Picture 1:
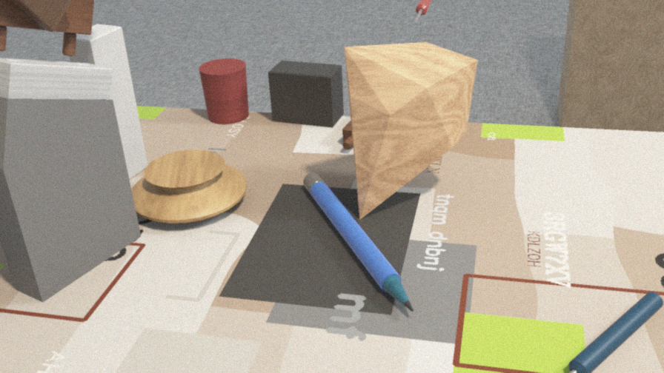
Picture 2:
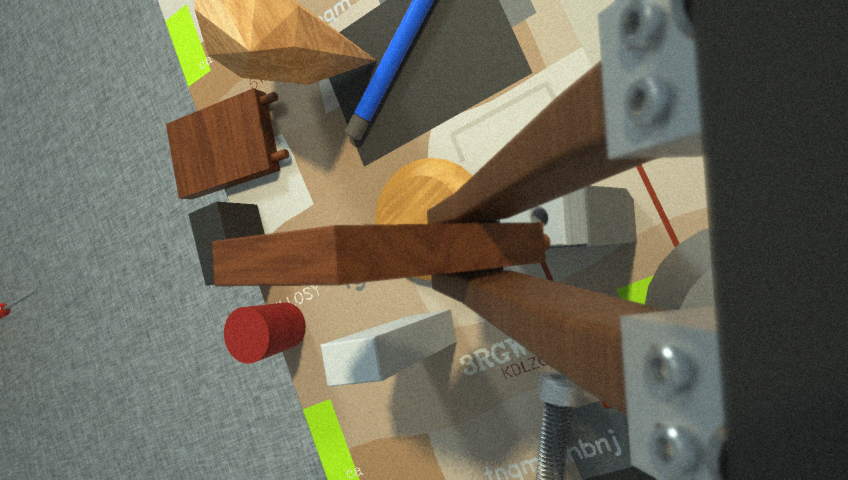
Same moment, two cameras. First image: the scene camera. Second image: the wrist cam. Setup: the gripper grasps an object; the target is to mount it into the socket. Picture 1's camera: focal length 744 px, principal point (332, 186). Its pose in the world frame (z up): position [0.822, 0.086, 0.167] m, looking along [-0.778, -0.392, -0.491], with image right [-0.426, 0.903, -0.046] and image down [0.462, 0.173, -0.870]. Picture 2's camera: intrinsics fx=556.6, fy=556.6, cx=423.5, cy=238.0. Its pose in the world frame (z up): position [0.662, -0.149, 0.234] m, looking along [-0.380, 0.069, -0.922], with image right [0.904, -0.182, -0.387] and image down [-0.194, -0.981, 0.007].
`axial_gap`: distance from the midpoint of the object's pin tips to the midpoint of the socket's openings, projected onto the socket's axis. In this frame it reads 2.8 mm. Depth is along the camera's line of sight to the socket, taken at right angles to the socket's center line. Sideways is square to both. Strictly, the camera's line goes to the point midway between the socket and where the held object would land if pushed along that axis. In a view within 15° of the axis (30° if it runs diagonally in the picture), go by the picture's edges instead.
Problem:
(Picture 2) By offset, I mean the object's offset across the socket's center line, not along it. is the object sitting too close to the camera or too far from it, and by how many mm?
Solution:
too close to the camera, 3.1 mm
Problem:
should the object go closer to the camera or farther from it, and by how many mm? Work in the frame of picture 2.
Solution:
farther from the camera, 3.1 mm
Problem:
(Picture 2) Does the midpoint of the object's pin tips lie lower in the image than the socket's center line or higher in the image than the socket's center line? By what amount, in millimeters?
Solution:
6.7 mm lower
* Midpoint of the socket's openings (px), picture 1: (51, 63)
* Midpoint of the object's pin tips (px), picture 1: (35, 53)
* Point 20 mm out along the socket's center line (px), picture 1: (55, 11)
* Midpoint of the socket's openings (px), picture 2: (492, 223)
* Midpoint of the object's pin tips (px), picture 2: (496, 245)
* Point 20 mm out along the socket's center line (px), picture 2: (448, 224)
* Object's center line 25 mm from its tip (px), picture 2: (438, 249)
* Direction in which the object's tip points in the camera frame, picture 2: [0.69, -0.03, 0.72]
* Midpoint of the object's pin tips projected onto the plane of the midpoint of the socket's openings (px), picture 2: (501, 245)
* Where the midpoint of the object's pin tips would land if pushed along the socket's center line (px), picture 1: (34, 60)
